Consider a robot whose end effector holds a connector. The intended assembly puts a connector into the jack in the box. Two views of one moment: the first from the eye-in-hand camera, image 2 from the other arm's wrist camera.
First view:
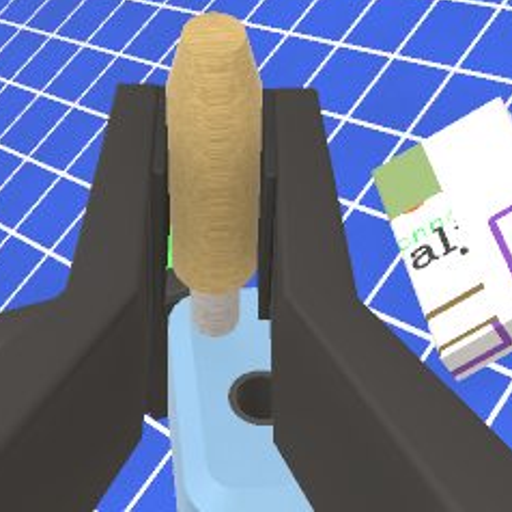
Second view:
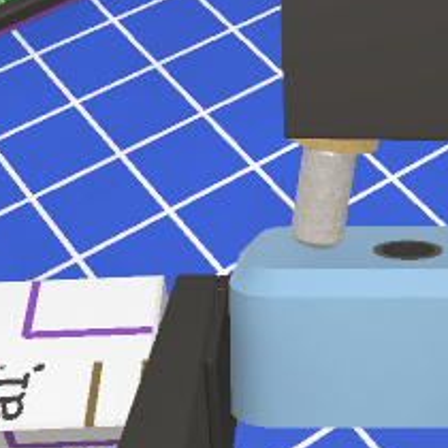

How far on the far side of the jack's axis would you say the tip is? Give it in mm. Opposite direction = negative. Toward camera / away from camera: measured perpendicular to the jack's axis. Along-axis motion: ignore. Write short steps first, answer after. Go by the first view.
The first view: tip at (215, 320), jack at (262, 397)
The second view: tip at (315, 242), jack at (408, 250)
Let g be the gap along the axis, d the offset away from the first view's camera, and s the offset to the right in the first view
s ≈ -5.6 mm
In the first view it looks 7.8 mm out along the axis: 0.67 g + 0.74 d + 0.02 s = 7.8
In the second view it looks 0.7 mm out along the axis: 0.96 g + 0.04 d + 0.27 s = 0.7
Solving: g = 1.9 mm, d = 8.9 mm
Answer: 8.9
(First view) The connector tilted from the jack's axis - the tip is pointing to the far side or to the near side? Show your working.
Tip at (215, 320)
30 mm back along its center line: (214, 136)
If it were straight, that would be at (221, 104)
The difference has a component of 29.0 px to the near side
At about 6.0 px/mm, that's 29.0 / 6.0 = 4.8 mm
Its rear end leans asin(4.8 / 30) = 9° that way, so its tip points to the far side
Answer: far side
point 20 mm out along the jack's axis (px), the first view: (269, 256)
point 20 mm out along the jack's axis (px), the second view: (408, 65)
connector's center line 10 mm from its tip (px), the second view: (330, 150)
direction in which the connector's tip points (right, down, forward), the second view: [-0.16, 0.97, 0.16]
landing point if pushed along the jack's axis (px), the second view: (315, 261)
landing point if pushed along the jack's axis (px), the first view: (214, 333)
